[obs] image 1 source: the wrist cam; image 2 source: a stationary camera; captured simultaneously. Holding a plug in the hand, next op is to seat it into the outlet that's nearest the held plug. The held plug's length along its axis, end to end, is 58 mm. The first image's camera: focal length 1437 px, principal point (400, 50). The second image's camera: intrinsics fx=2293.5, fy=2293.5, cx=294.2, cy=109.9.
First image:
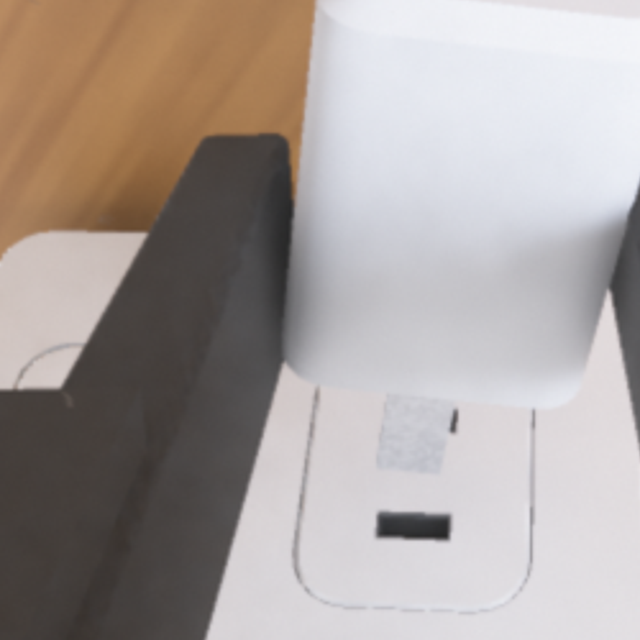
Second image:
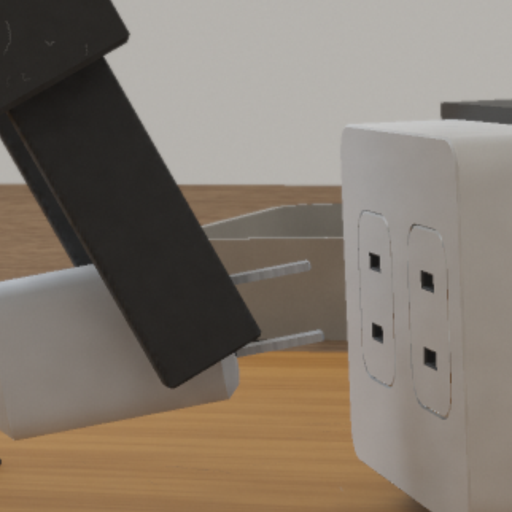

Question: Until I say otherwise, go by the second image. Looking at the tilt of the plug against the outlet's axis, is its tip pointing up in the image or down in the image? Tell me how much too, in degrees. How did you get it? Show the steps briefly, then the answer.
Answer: Tip at (316, 299)
50 mm back along its center line: (40, 353)
If it were straight, that would be at (35, 318)
The difference has a component of 35.8 px down in the image
At about 5.72 px/mm, that's 35.8 / 5.72 = 6.3 mm
Its tail end leans asin(6.3 / 50) = 7° that way, so its tip points up in the image
=> Up, 7 degrees

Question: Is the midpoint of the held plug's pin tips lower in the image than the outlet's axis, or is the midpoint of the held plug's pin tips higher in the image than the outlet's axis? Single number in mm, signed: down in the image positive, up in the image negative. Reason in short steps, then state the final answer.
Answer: Tip at (316, 299), outlet at (376, 297)
Gap along the axis ≈ 10.9 mm
Pushed straight in, it lands at (376, 296)
Its miss has a component of 1.7 px up in the image
Scale that way ≈ 5.6 px/mm
Offset = 1.7 / 5.6 = 0.3 mm
=> -0.3

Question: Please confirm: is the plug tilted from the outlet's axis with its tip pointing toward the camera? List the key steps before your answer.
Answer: If it were straight, the plug would be seen about 78° from end-on
It's seen about 89° from end-on
Its tail end leans 89 - 78 = 11° away from the camera, so its tip points toward the camera
=> Yes

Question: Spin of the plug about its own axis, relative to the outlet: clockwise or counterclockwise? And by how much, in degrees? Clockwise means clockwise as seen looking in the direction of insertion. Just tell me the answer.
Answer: Counterclockwise, 3 degrees

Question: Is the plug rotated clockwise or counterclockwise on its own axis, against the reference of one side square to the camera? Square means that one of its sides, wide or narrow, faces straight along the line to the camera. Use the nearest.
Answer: Clockwise

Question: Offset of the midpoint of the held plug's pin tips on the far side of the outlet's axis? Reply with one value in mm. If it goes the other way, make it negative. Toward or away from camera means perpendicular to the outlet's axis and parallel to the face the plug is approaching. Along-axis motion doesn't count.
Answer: -0.2
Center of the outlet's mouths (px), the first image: (417, 471)
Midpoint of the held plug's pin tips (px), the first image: (408, 417)
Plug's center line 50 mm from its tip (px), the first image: (484, 14)
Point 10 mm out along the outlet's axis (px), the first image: (411, 419)
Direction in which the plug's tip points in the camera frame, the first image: [-0.12, 0.81, 0.57]
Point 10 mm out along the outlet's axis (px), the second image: (321, 301)
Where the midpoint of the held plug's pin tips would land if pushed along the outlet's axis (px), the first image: (415, 474)
